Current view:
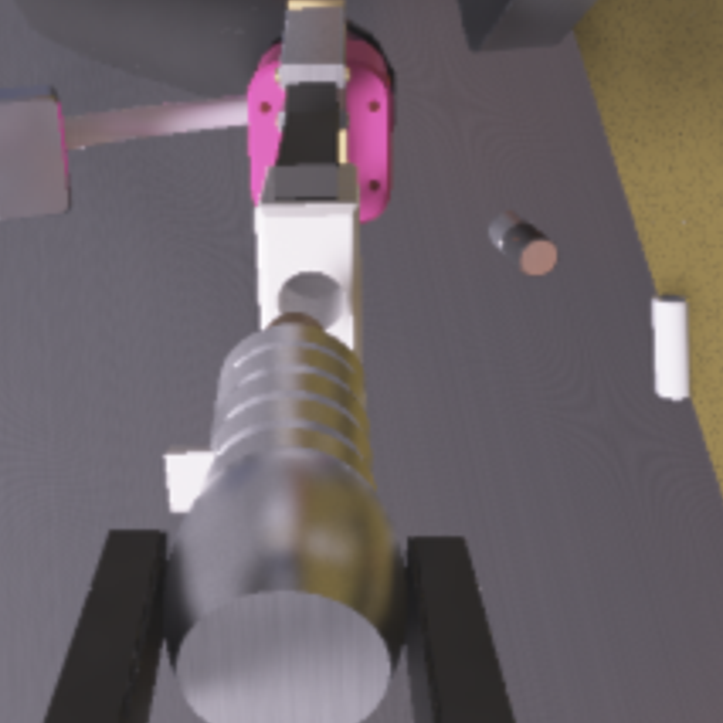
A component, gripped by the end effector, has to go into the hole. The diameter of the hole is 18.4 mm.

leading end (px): [294, 338]
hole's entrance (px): [310, 302]
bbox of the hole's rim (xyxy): [276, 270, 345, 332]
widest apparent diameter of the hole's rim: 69 px
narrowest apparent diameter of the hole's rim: 62 px
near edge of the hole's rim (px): [313, 270]
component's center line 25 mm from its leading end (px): [292, 399]
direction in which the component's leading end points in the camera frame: [-0.01, -0.36, 0.93]
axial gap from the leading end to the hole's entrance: 16.1 mm
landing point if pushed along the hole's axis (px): [297, 308]
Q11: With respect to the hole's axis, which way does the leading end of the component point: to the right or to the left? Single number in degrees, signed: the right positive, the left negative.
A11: -2
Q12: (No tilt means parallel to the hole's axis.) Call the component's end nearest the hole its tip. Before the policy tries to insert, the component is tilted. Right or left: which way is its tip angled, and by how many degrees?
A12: Left, 2 degrees
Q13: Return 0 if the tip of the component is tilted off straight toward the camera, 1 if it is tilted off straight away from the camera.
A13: 0
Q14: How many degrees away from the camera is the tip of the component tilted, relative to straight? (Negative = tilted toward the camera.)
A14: -3°
